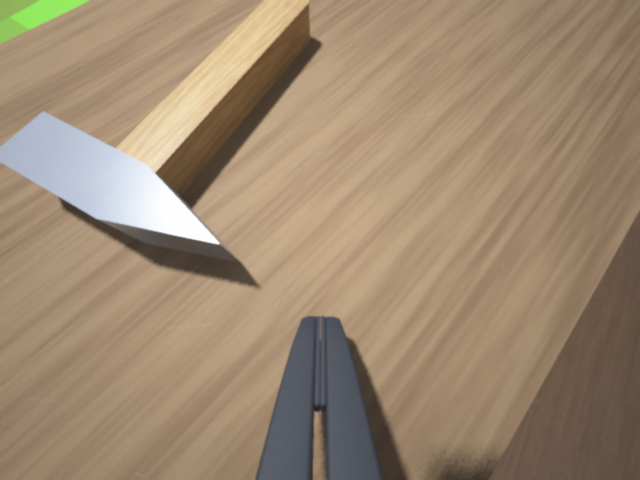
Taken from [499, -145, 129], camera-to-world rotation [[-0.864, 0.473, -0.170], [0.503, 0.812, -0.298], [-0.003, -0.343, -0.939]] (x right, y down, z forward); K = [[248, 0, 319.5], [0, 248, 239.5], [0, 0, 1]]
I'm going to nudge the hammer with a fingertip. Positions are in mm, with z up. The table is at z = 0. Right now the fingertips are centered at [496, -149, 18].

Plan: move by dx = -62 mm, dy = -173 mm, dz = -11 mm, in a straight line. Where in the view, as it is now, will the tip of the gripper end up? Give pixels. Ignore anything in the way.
[274, 56]

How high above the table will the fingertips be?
7 mm

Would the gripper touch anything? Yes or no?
Yes
